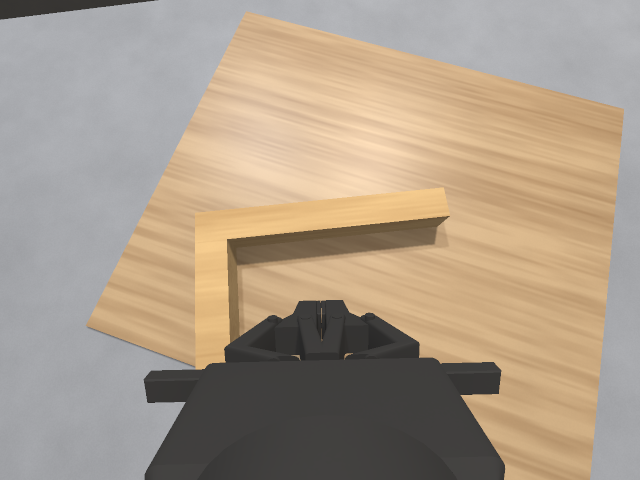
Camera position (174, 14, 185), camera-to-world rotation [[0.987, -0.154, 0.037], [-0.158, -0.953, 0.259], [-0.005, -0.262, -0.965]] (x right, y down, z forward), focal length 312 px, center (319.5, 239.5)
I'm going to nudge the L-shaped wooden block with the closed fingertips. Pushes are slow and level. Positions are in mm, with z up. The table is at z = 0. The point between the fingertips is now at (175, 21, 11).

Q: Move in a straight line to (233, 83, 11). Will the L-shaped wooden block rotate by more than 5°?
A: Yes.

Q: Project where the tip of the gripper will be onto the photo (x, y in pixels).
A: (399, 192)

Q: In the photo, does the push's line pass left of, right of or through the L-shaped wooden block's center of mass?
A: Right of it

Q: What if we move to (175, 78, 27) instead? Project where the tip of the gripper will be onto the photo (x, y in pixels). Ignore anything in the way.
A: (304, 204)

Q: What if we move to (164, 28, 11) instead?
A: (298, 303)

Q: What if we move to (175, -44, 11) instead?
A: (342, 445)
